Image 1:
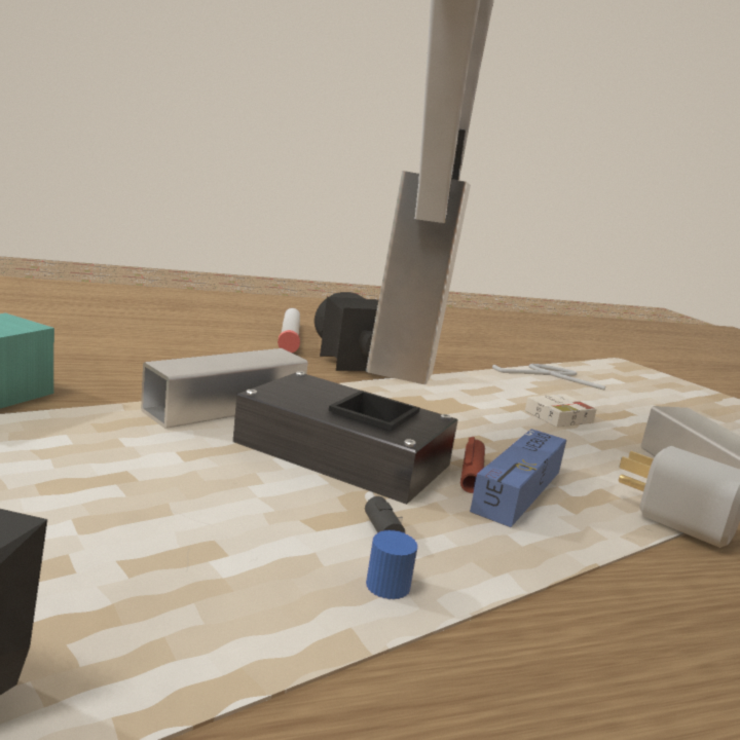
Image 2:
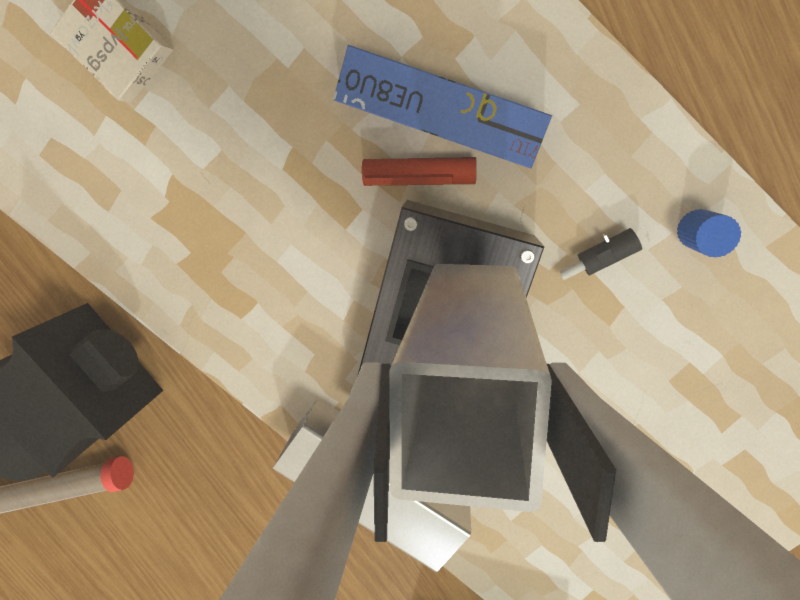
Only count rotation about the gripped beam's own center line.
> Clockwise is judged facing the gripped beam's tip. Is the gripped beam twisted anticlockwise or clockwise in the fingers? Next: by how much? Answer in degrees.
0 deg
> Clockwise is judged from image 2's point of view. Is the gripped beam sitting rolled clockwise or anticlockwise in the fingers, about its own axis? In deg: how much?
0 deg
